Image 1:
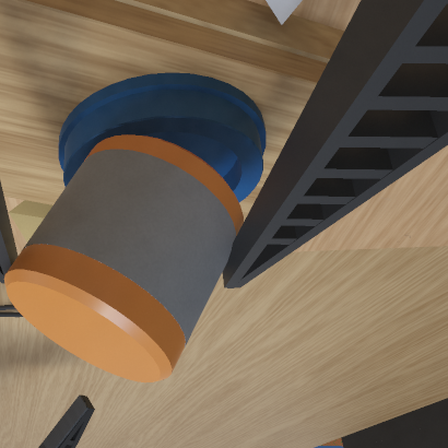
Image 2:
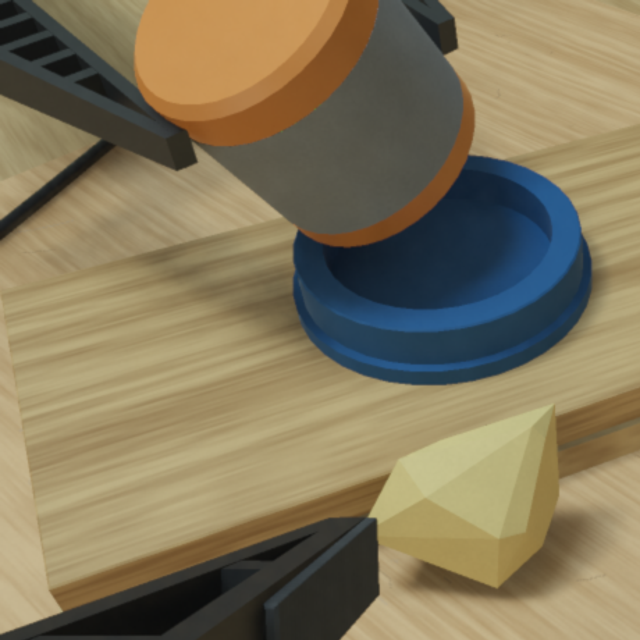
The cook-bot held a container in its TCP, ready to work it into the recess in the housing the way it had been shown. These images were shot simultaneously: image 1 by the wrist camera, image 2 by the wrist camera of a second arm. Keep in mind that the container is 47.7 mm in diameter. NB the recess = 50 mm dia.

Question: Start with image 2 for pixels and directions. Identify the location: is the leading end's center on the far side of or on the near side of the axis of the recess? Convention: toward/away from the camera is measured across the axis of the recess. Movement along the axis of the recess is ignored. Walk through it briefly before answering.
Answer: Image 2: leading end at (381, 154), recess at (438, 234)
Image 1: leading end at (164, 193), recess at (160, 181)
Let g be the gap along the axis, d the offset away from image 2's camera, and s the offset to the right in image 2
s ≈ -9.1 mm
In image 2 it looks 18.4 mm out along the axis: 0.8 g + 0.6 d + 0.01 s = 18.4
In image 1 it looks 3.4 mm out along the axis: 0.84 g - 0.42 d + 0.35 s = 3.4
Solving: g = 13.9 mm, d = 12.2 mm
=> far side
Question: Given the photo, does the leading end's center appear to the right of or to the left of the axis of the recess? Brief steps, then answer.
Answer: Leading end at (381, 154), recess at (438, 234)
Gap along the axis ≈ 13.9 mm
Pushed straight in, it lands at (391, 207)
Its miss has a component of 41.5 px left
Scale that way ≈ 4.57 px/mm
Offset = 41.5 / 4.57 = 9.1 mm
=> left
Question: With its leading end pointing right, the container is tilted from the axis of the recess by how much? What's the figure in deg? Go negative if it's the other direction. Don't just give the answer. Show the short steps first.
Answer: Leading end at (381, 154)
30 mm back along its center line: (296, 66)
If it were straight, that would be at (356, 25)
The difference has a component of 66.3 px left
At about 5.26 px/mm, that's 66.3 / 5.26 = 12.6 mm
Its back end leans asin(12.6 / 30) = 25° that way, so its leading end points right
=> 25
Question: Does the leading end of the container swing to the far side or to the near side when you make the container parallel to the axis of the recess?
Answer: near side
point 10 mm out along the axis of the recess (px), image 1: (162, 208)
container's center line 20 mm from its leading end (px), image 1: (132, 247)
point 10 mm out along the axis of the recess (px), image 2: (432, 196)
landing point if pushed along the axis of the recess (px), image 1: (162, 152)
